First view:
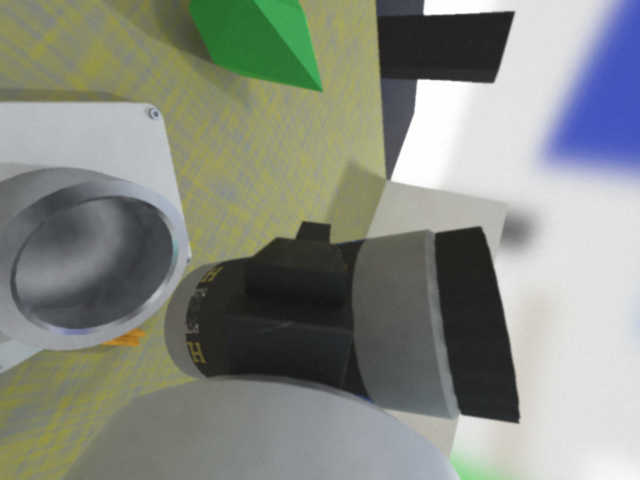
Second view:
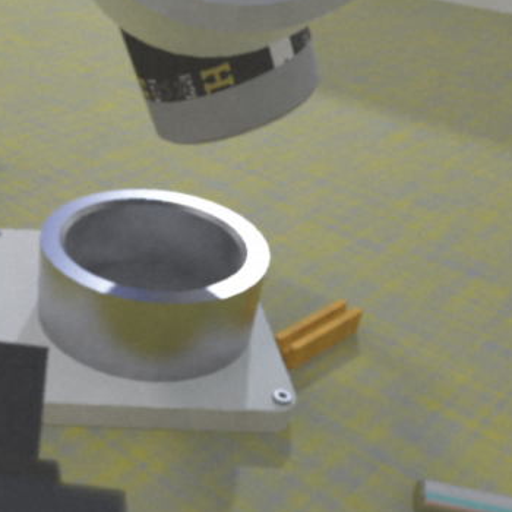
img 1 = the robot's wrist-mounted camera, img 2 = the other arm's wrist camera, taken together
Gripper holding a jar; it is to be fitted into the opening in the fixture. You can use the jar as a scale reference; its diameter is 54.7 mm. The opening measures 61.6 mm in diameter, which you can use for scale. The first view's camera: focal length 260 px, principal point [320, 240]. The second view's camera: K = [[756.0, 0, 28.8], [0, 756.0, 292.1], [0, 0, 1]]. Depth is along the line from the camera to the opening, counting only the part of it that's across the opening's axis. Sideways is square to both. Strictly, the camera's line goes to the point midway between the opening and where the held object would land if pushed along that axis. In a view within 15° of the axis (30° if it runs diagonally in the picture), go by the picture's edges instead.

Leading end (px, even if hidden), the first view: [216, 317]
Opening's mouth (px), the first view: [115, 265]
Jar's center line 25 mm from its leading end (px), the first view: [254, 317]
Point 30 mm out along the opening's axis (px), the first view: [158, 287]
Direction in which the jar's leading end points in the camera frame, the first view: [-0.87, 0.15, 0.47]
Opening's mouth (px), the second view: [152, 239]
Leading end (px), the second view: [236, 108]
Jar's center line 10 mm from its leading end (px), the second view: [228, 80]
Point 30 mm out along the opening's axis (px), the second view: [162, 159]
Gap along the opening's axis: 42.5 mm
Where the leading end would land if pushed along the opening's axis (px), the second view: [216, 220]
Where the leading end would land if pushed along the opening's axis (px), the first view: [159, 288]

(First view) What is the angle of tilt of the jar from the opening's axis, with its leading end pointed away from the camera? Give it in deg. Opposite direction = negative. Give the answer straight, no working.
18.7

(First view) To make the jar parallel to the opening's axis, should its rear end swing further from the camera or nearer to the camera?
Further

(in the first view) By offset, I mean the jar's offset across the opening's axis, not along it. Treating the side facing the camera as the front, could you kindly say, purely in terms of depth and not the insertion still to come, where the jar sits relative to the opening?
Behind it

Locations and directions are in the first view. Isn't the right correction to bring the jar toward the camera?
Yes

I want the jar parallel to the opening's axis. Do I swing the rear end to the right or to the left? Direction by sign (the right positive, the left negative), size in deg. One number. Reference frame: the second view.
24.9

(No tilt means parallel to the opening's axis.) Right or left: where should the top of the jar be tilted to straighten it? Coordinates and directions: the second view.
right

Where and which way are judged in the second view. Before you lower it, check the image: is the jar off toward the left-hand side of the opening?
No
